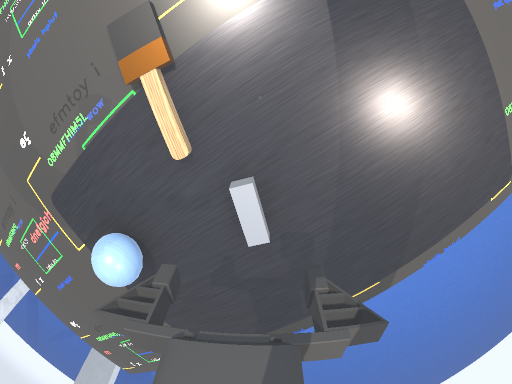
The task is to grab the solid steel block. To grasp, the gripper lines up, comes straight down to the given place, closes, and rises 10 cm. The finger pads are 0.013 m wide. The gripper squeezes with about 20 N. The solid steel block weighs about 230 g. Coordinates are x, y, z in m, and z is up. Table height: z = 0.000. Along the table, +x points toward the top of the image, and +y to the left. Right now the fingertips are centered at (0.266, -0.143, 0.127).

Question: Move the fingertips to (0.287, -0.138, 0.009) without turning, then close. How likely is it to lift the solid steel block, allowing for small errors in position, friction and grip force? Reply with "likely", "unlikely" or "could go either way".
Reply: could go either way
